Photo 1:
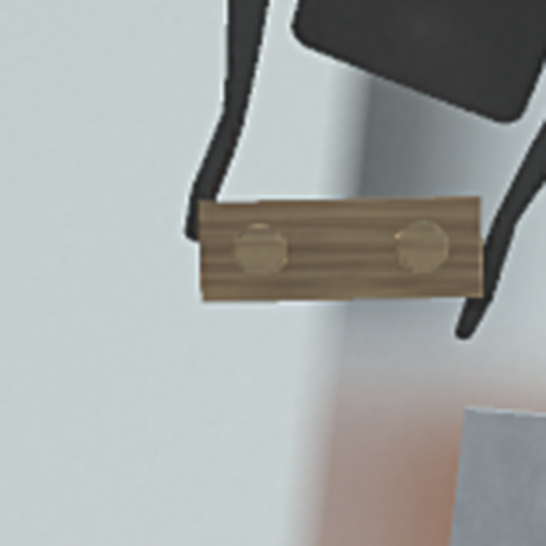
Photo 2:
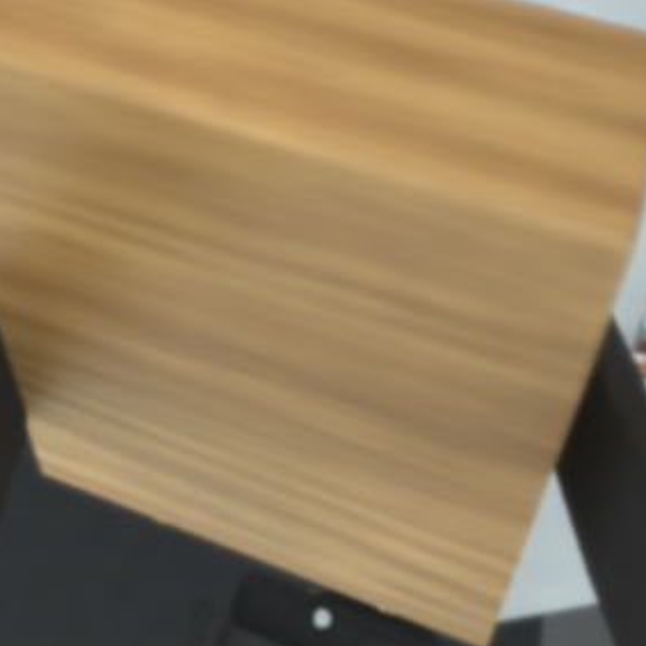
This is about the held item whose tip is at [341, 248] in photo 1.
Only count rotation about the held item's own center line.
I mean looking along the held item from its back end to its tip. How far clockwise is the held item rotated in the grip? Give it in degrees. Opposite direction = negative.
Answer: +21

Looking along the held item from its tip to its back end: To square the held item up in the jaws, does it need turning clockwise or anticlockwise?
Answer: clockwise

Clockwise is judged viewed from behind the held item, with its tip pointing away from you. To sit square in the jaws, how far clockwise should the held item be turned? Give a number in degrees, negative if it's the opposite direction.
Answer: -21

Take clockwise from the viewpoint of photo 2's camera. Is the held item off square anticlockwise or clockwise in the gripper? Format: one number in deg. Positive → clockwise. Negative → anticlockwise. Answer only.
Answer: +21

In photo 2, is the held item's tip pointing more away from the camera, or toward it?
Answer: away
